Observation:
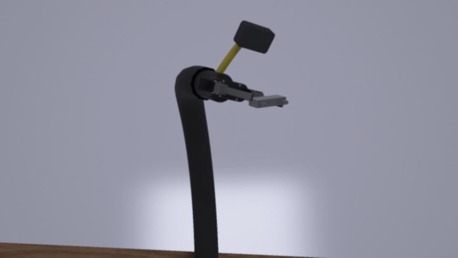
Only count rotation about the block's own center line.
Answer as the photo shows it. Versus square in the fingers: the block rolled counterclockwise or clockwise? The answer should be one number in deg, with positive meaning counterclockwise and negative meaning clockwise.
+16
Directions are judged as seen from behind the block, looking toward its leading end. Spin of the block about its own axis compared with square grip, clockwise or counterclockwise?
Clockwise
